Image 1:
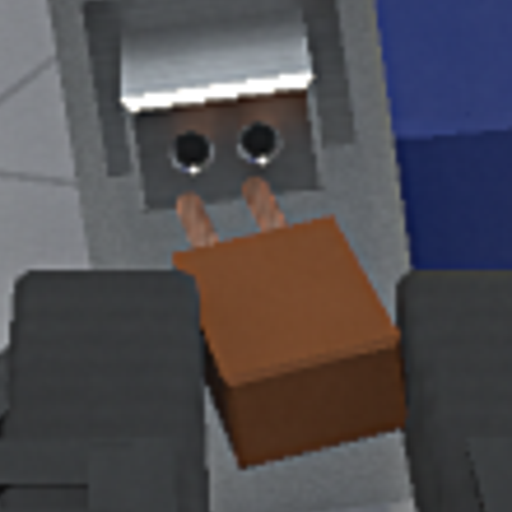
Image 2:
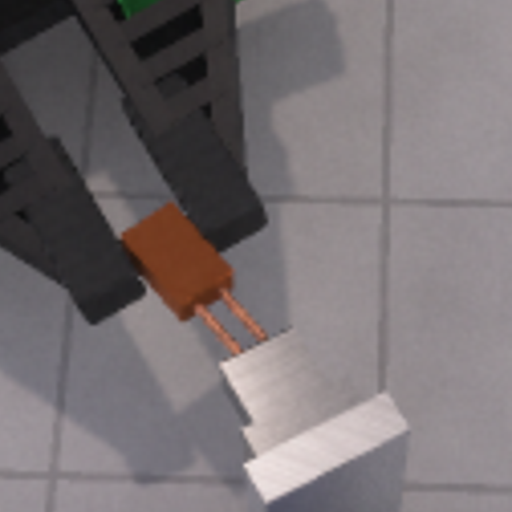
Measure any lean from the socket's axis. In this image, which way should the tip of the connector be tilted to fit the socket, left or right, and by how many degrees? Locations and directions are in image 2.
Left, 10 degrees
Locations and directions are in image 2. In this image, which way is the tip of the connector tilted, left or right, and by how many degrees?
Right, 10 degrees
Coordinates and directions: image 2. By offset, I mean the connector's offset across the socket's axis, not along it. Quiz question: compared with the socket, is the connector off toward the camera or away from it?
Away from it
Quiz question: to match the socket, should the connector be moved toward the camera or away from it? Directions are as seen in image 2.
Toward it
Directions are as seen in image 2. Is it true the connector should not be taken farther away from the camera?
Yes
